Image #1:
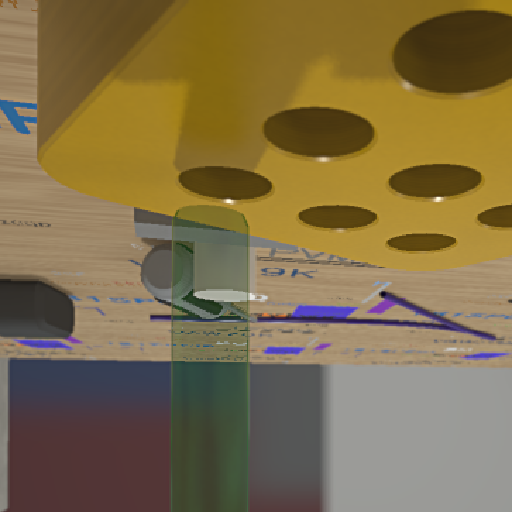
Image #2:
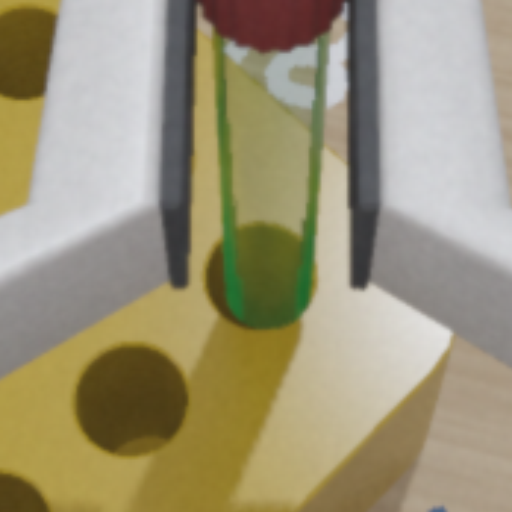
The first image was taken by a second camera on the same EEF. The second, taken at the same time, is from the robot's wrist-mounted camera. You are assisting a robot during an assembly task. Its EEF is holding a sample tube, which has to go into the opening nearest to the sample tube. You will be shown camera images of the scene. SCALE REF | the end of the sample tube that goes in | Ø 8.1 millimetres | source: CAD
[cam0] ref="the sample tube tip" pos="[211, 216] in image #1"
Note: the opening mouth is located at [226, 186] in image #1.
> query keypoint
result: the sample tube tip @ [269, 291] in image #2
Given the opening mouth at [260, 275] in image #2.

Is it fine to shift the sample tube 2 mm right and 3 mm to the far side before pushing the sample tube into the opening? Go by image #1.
Yes. It's already straight, so go ahead.
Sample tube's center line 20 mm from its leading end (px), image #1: [210, 400]
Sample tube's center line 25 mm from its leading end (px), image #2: [269, 187]
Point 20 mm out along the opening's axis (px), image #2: [260, 195]
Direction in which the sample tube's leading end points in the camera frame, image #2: [-0.01, 0.48, 0.88]
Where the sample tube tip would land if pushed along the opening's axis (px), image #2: [268, 306]
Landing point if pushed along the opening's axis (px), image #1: [211, 175]
